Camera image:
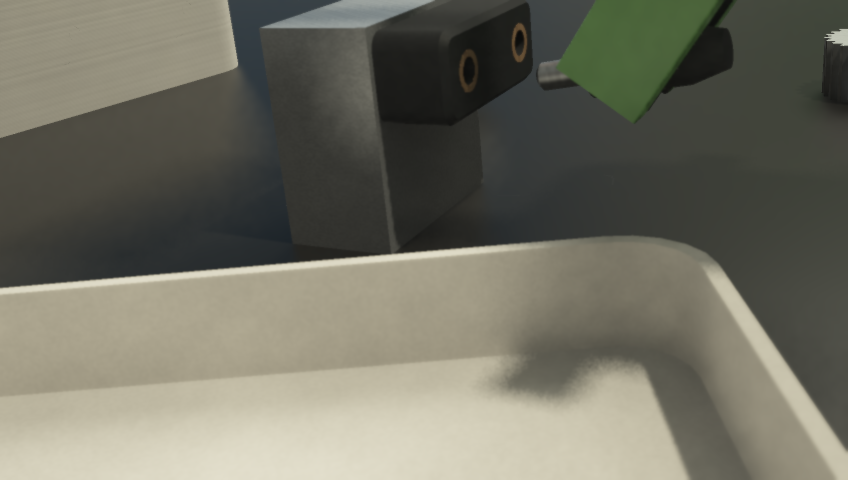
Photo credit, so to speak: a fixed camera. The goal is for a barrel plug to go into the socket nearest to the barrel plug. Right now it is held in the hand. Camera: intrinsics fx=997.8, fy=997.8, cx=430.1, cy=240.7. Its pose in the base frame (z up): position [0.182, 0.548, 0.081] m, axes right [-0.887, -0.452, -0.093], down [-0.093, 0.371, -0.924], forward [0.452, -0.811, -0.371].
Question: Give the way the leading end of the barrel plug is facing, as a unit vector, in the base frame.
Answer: [0.99, -0.02, -0.16]
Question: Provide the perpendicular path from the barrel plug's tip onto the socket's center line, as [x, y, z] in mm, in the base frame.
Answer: [0.0, 0.1, 1.0]
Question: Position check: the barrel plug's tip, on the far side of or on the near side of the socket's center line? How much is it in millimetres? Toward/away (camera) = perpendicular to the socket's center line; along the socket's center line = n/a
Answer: 0.3 mm to the far side
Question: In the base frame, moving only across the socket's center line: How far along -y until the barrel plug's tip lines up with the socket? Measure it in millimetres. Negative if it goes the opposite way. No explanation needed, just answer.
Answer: -0.1
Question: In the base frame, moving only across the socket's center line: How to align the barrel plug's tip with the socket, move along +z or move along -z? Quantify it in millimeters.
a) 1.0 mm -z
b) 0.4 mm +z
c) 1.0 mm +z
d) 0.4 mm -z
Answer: c
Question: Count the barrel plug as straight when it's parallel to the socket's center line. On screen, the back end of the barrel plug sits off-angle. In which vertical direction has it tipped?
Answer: Up
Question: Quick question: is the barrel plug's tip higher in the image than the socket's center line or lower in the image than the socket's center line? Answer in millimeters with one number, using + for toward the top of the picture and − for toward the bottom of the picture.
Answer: -1.0
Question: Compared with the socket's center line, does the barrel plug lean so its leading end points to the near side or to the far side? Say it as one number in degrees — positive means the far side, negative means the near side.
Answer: 3
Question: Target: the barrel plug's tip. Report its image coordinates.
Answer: [540, 77]
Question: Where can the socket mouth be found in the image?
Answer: [468, 70]
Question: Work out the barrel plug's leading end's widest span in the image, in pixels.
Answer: 20
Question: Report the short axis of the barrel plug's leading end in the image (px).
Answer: 8
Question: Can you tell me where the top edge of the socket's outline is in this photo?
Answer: [469, 56]
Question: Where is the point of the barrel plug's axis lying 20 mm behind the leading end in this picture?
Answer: [638, 62]
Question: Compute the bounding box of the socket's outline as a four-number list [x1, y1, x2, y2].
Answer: [462, 56, 474, 85]
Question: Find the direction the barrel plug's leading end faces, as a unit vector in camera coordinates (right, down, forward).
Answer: [-0.85, 0.05, 0.52]
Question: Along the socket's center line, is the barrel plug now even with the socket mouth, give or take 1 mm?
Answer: No
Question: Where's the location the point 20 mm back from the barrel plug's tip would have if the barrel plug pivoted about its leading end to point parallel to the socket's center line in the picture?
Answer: [640, 79]
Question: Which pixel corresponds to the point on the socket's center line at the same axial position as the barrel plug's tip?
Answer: [539, 72]
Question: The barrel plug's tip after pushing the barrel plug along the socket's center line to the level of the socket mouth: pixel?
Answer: [469, 75]
